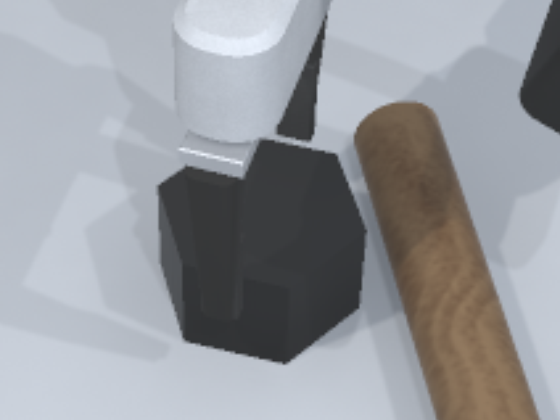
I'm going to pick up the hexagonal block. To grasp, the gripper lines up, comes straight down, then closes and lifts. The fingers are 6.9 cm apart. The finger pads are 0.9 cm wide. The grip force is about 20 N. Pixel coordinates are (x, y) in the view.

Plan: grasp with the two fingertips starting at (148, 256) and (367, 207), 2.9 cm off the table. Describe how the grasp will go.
It's held firmly, and lifts cleanly.
